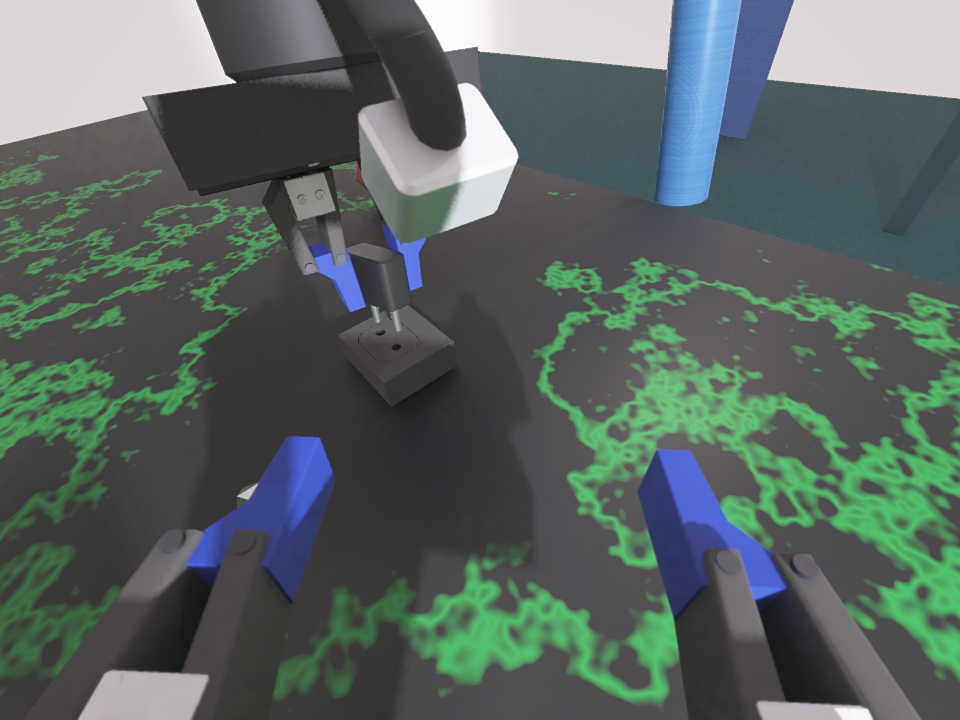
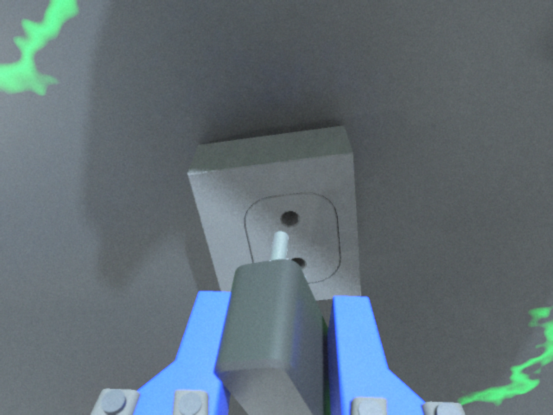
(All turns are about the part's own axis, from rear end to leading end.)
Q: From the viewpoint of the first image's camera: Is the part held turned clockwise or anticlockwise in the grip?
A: Anticlockwise

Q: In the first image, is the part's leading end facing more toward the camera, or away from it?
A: Away

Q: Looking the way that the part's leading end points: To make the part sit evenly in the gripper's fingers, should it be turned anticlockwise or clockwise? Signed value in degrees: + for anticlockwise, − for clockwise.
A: -19.5

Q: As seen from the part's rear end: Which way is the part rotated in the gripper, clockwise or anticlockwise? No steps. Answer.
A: Anticlockwise

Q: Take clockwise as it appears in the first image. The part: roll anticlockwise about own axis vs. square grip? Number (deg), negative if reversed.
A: 19.5
